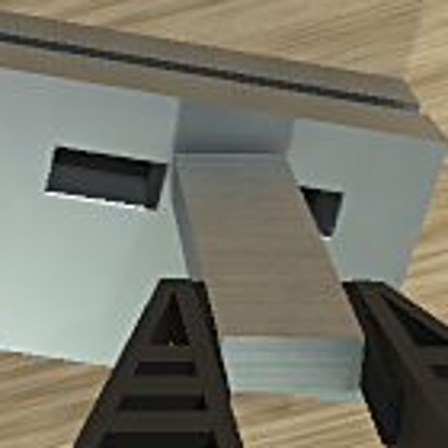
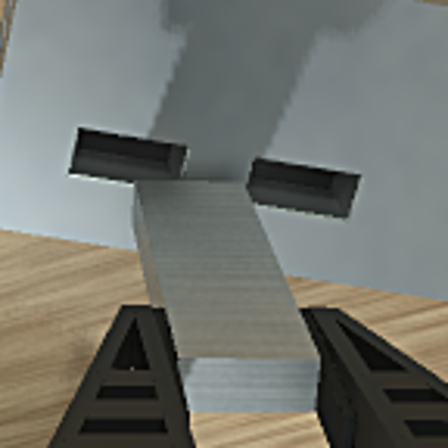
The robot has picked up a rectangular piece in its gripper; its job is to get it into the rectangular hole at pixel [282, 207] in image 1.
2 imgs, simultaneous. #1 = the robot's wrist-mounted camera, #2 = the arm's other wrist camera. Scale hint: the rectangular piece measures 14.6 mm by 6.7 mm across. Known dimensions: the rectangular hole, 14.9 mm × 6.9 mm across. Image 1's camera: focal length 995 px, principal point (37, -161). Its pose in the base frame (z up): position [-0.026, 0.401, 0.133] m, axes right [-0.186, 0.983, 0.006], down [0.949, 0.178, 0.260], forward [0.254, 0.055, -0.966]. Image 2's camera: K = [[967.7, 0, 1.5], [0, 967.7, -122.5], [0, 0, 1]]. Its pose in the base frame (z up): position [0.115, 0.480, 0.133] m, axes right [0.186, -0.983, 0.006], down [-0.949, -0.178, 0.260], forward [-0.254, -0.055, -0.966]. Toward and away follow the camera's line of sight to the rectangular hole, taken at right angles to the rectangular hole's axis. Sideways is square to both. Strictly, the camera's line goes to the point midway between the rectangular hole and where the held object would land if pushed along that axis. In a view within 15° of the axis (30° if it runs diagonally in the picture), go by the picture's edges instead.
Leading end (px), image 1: (227, 175)
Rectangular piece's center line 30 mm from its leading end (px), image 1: (283, 347)
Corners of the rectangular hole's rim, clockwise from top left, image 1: (234, 176), (343, 194), (329, 238), (222, 220)
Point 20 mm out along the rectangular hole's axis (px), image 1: (325, 315)
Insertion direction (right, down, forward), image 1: [-0.01, -0.26, 0.97]
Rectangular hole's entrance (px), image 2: (128, 160)
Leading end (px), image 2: (187, 202)
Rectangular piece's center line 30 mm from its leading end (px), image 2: (241, 368)
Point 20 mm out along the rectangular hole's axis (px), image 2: (151, 255)
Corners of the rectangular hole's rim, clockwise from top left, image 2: (80, 129), (188, 147), (176, 192), (69, 174)
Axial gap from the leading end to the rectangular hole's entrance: 1.2 mm
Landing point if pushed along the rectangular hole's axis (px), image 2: (185, 197)
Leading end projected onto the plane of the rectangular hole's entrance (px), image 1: (225, 170)

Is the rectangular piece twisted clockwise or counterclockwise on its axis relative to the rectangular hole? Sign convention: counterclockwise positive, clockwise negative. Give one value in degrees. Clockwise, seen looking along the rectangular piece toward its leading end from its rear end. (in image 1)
10

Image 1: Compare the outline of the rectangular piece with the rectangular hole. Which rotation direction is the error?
Counterclockwise

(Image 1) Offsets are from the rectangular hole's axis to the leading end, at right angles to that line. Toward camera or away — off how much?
8.1 mm toward the camera.

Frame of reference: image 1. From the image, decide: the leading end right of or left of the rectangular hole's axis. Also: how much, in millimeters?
Left, 5.5 mm

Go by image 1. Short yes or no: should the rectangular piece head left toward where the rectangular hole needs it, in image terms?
No

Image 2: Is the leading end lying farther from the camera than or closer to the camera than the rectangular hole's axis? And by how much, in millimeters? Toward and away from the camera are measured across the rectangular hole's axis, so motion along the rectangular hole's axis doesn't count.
Farther, 7.7 mm

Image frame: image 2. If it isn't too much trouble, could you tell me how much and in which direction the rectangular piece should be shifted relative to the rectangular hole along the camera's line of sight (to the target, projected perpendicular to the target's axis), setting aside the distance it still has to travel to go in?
7.7 mm toward the camera
